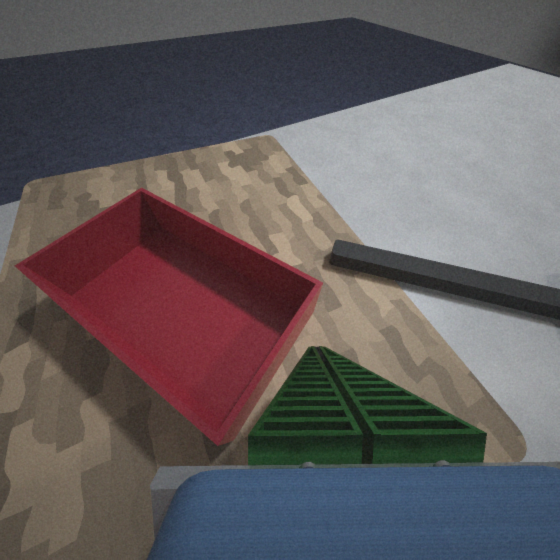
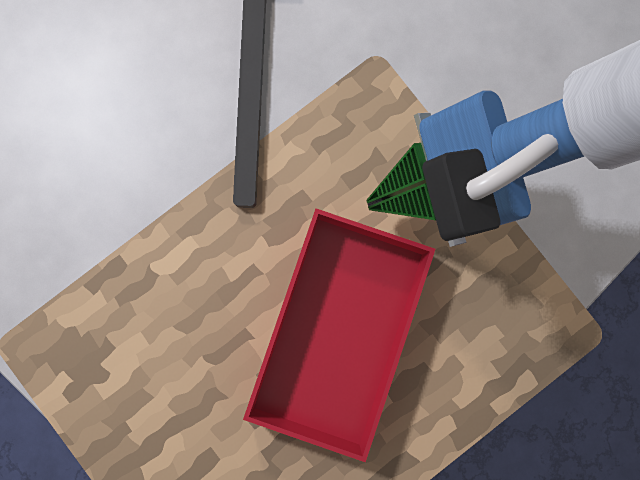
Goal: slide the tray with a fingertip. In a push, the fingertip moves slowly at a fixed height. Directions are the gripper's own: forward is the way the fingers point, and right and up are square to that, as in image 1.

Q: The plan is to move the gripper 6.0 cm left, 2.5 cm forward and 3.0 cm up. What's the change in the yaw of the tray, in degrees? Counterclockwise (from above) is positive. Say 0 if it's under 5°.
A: 0

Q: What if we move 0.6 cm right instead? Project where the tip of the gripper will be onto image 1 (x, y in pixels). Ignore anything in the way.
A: (325, 358)

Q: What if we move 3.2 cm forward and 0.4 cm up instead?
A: (309, 334)
